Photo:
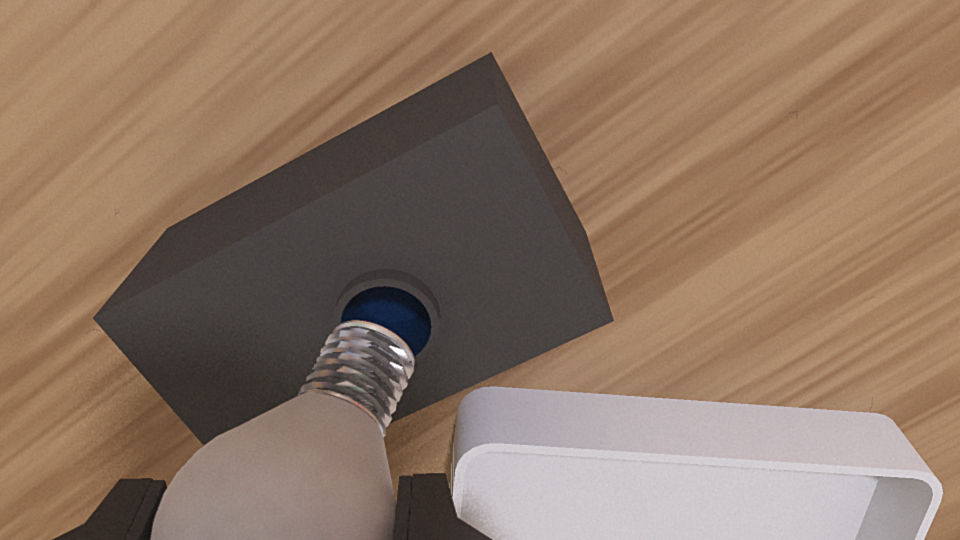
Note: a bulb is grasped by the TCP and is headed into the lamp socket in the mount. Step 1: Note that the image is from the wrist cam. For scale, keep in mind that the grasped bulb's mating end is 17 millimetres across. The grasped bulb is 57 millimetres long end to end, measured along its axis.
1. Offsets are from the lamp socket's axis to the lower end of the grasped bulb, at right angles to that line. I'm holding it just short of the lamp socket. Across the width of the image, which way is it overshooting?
To the left.
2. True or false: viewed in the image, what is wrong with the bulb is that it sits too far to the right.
False
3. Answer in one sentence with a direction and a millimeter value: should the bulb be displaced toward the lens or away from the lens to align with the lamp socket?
It should be displaced 1 mm away from the lens.
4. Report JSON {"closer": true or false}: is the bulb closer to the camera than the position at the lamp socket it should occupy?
{"closer": true}
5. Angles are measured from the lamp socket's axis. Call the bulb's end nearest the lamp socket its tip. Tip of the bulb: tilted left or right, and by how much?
Right by 13°
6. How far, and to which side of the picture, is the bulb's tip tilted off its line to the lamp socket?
13° to the right
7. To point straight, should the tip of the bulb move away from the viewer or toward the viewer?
away
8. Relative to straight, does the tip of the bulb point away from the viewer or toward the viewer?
toward
